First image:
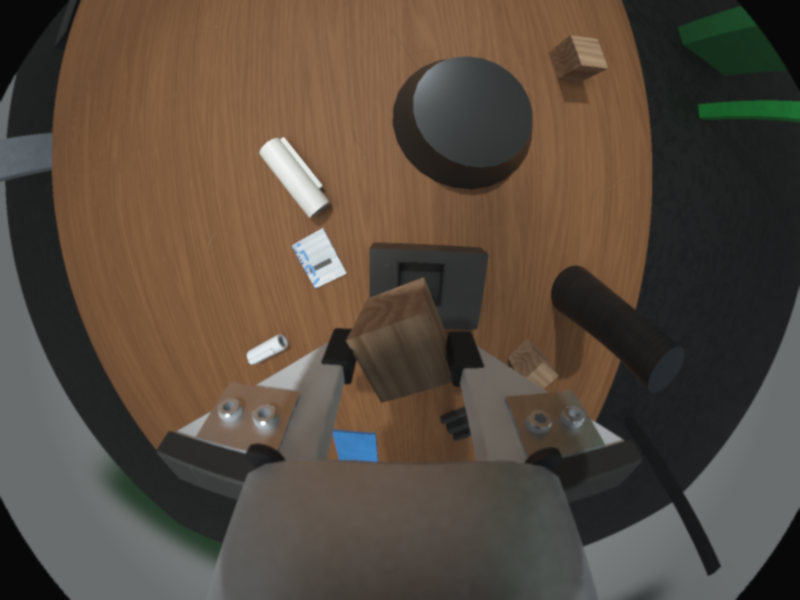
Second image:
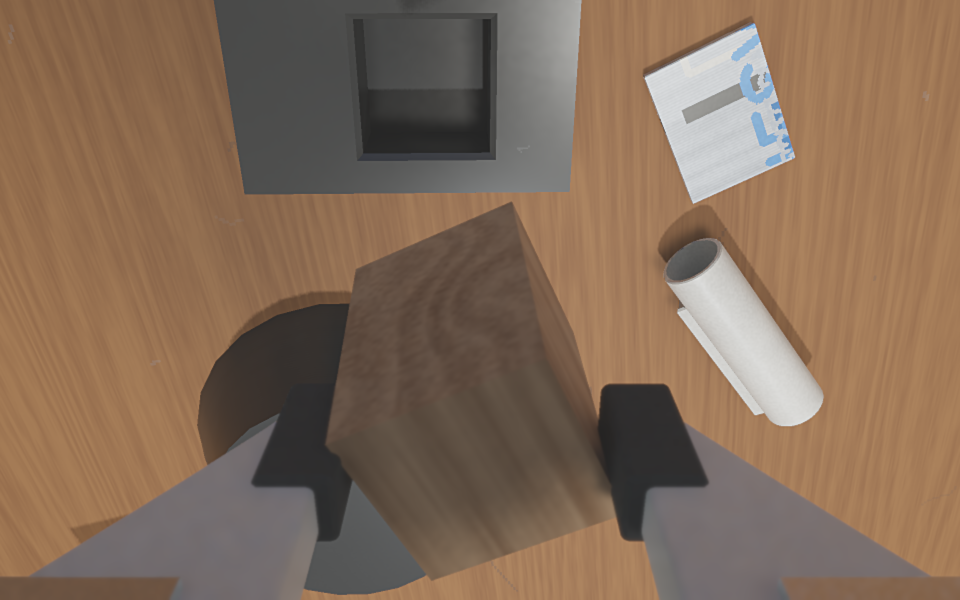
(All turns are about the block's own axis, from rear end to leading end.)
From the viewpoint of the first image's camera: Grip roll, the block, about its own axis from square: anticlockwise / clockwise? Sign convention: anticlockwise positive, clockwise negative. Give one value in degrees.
24
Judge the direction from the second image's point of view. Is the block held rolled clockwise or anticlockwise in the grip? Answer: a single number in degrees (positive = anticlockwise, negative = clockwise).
24
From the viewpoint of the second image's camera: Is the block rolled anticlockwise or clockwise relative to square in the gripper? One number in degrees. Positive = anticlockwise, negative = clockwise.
24
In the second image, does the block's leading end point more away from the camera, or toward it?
away
